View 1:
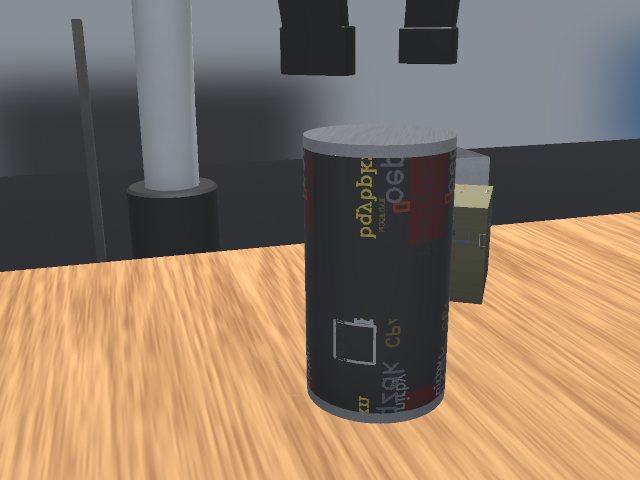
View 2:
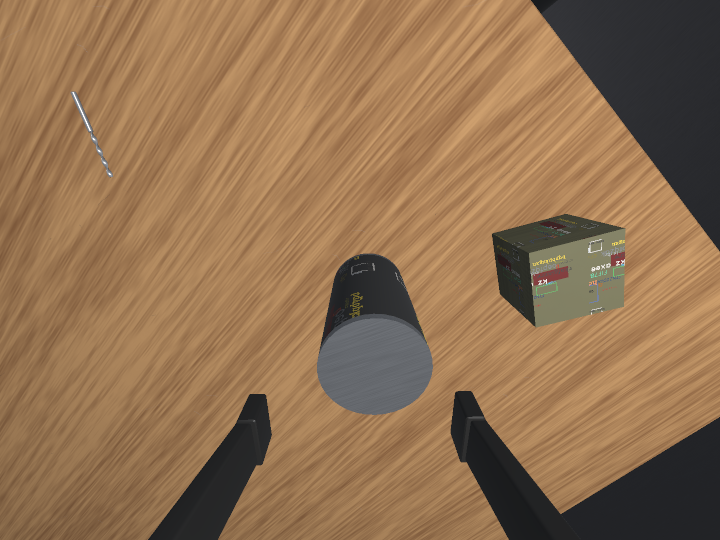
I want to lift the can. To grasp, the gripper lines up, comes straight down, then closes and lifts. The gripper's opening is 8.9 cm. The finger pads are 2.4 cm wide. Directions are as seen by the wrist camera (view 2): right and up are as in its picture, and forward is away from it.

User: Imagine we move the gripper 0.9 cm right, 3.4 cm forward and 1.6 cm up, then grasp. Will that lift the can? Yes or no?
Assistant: Yes
